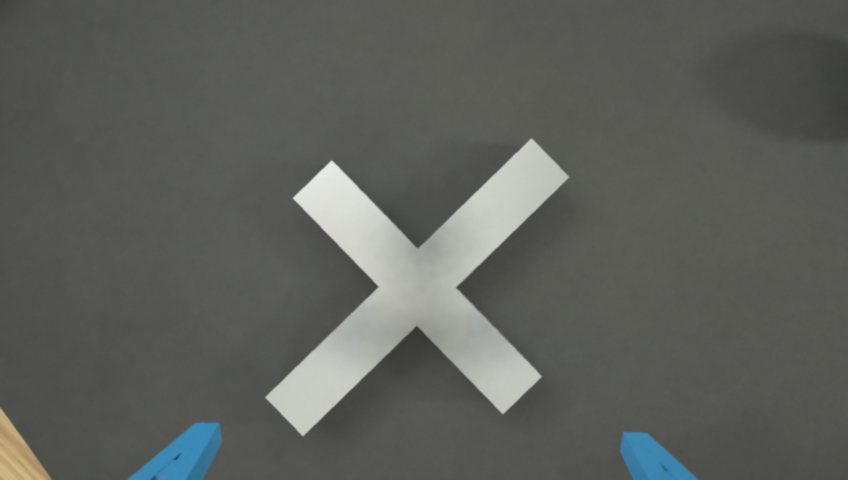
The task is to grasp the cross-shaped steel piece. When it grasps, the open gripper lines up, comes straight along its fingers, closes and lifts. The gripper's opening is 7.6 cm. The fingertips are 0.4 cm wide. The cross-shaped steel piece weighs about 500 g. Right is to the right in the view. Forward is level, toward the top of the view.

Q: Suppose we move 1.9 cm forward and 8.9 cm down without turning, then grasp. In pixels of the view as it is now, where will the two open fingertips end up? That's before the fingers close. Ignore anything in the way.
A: (317, 287) and (527, 292)

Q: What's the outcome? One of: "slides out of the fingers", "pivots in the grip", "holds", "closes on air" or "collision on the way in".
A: holds

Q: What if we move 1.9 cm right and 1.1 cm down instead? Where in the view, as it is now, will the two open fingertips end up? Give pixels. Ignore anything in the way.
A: (331, 413) and (693, 421)

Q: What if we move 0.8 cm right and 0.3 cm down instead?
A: (268, 427) and (657, 435)
